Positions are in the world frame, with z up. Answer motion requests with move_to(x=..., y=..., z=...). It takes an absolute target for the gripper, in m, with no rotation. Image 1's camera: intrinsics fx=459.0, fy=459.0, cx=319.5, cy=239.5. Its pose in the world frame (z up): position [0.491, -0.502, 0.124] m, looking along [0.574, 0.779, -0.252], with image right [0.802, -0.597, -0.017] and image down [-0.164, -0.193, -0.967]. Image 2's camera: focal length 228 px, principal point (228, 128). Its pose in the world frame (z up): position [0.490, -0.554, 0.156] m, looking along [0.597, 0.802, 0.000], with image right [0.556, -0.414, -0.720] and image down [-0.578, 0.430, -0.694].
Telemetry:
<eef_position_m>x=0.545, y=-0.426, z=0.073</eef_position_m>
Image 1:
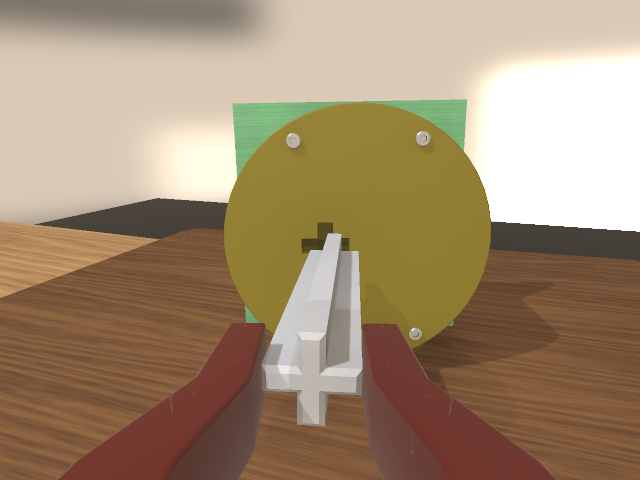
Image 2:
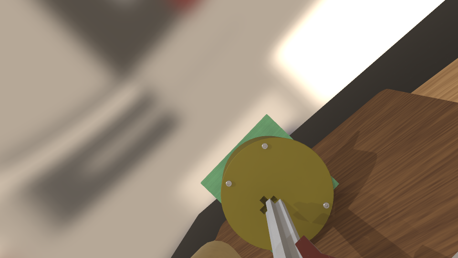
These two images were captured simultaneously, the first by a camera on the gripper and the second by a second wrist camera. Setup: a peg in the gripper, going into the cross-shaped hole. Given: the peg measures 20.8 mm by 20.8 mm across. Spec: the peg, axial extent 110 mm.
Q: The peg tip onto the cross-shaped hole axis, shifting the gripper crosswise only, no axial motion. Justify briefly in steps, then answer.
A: Now at x=0.545, y=-0.426, z=0.073
Move by x=-0.003, y=0.002, z=0.002
x: 0.545 - 0.003 = 0.542
y: -0.426 + 0.002 = -0.424
z: 0.073 + 0.002 = 0.075
Answer: move_to(x=0.542, y=-0.424, z=0.075)
